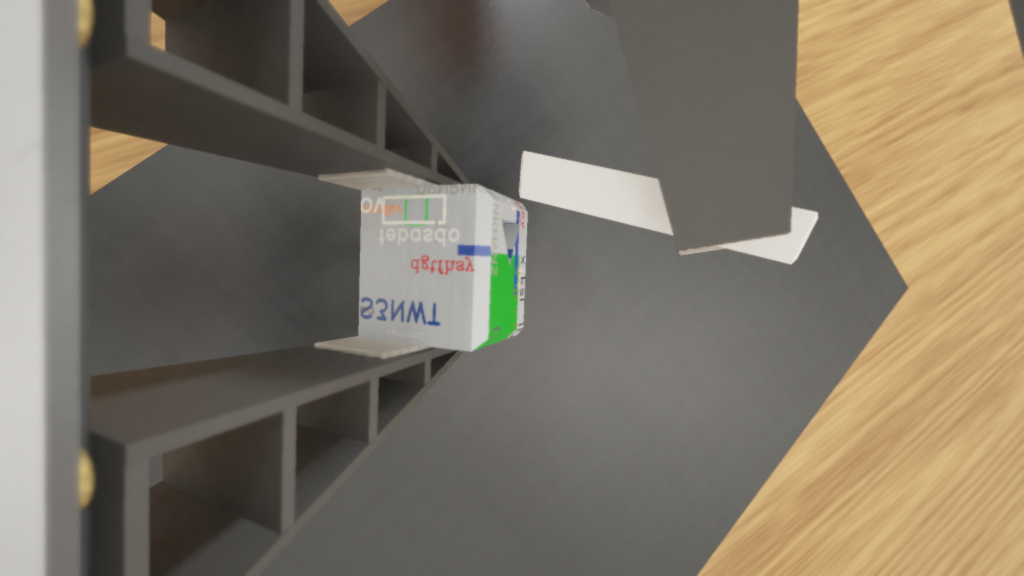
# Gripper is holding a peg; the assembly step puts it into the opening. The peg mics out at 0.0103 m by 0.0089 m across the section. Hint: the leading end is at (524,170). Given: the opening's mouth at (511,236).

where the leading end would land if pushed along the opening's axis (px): (519,170)
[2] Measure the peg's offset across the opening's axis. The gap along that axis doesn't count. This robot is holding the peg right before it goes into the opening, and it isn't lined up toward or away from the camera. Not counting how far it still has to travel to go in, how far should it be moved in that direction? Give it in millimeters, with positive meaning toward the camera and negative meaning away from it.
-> +6 mm
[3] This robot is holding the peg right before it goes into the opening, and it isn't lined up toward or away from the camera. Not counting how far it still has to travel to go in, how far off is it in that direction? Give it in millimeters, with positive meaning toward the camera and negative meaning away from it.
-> -6 mm
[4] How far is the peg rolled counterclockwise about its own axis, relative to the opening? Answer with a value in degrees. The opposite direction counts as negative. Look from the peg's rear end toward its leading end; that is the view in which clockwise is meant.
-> -1
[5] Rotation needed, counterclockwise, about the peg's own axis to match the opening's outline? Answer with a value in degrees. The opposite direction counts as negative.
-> 1
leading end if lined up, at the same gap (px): (516,236)
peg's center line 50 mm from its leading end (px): (771,225)
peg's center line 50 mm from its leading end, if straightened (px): (787,157)
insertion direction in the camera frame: [-0.93, -0.05, 0.37]
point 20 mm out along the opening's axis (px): (604,237)
